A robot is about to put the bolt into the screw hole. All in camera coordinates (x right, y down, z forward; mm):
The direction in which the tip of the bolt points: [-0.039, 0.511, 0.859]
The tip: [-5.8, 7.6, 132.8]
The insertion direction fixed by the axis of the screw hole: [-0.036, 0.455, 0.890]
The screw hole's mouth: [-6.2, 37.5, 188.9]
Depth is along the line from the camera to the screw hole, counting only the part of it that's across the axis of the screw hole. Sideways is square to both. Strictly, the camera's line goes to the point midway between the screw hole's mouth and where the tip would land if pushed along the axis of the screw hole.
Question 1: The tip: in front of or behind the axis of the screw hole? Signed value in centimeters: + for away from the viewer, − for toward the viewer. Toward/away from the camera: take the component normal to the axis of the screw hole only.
0.10
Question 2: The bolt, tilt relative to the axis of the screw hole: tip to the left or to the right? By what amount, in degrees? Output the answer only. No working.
0°
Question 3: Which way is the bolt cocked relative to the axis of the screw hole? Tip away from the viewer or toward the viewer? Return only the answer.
toward
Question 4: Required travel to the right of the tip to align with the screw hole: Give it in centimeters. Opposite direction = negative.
0.18
